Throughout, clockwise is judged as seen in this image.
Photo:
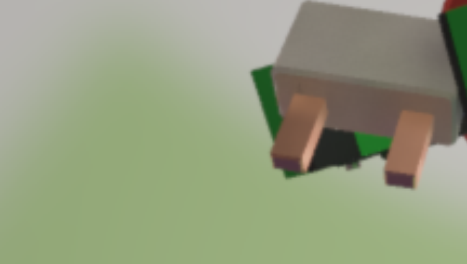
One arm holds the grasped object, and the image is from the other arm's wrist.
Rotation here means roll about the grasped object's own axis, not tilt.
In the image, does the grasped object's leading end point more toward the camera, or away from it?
toward
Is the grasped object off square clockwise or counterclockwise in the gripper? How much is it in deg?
clockwise, 27 deg
